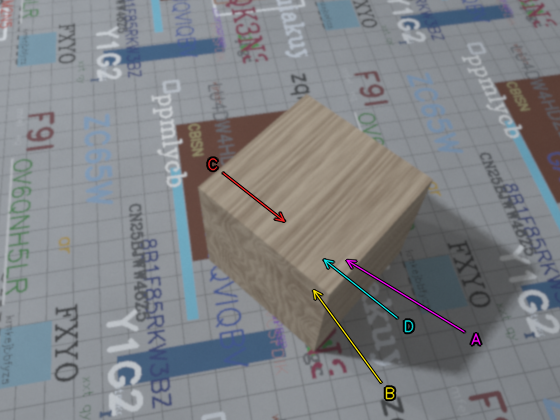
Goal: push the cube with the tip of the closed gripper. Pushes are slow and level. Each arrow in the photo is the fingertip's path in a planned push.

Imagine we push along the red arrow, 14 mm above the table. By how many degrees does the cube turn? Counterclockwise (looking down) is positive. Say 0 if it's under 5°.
0
